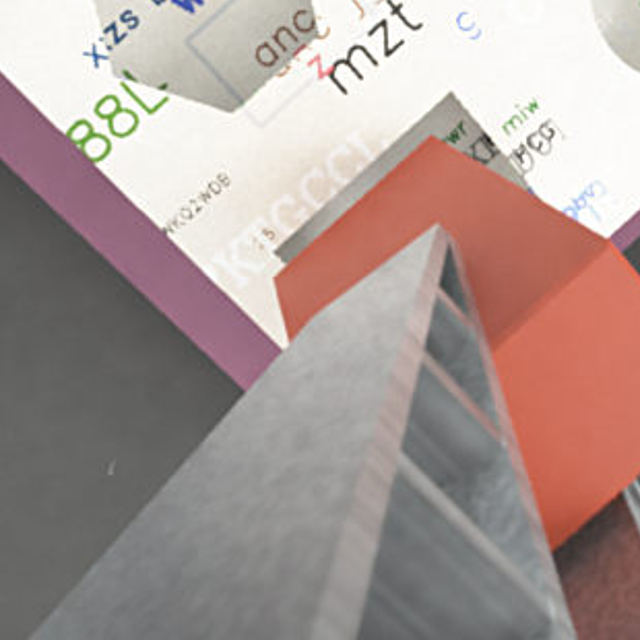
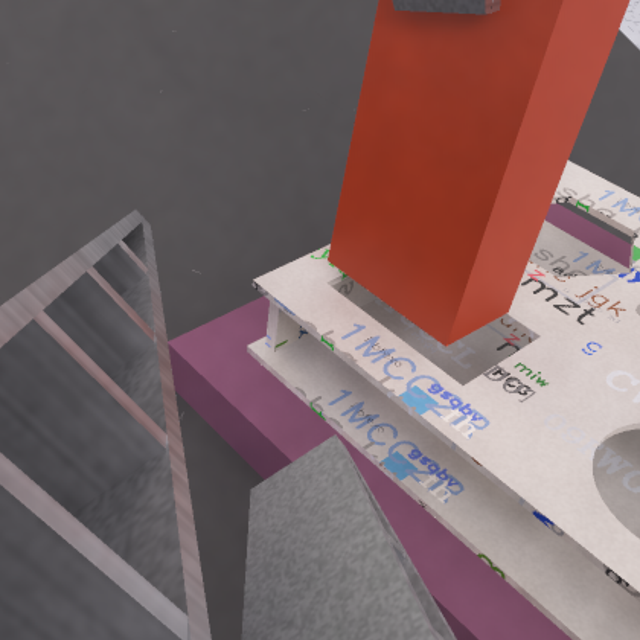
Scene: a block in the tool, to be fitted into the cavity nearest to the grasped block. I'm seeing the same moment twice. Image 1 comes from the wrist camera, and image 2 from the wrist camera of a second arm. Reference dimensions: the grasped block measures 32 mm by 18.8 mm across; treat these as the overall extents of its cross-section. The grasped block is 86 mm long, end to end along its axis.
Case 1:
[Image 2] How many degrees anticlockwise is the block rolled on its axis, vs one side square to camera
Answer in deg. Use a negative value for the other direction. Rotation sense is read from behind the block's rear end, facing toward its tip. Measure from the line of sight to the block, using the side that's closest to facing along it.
-33
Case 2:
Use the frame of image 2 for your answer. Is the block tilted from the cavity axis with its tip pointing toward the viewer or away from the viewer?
toward
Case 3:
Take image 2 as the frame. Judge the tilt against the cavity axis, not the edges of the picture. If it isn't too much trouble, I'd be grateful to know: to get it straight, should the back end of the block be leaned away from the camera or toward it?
Toward
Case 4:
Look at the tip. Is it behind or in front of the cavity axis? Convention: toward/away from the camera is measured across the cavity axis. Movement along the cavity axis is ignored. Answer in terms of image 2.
behind
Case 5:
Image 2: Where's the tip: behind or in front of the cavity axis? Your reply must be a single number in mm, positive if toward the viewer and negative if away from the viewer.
-2.4
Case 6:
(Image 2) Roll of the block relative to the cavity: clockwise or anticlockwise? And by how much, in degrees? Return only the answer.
0 deg
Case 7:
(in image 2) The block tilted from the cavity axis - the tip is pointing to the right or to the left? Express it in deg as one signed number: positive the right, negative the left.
-1
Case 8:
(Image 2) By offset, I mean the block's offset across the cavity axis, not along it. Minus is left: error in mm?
-4.0 mm
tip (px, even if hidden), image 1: [392, 250]
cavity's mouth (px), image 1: [411, 226]
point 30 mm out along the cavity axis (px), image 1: [456, 273]
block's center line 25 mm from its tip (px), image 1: [419, 286]
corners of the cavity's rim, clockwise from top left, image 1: [272, 251], [451, 89], [544, 201], [373, 356]
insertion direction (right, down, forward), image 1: [-0.26, -0.30, 0.92]
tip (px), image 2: [415, 288]
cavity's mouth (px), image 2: [430, 308]
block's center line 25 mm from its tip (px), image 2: [447, 177]
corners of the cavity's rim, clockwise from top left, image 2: [326, 282], [404, 244], [540, 336], [463, 386]
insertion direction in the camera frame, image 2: [-0.05, 0.72, 0.69]
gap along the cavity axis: 2.3 mm
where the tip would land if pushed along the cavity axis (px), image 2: [412, 296]
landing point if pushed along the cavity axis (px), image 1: [389, 247]
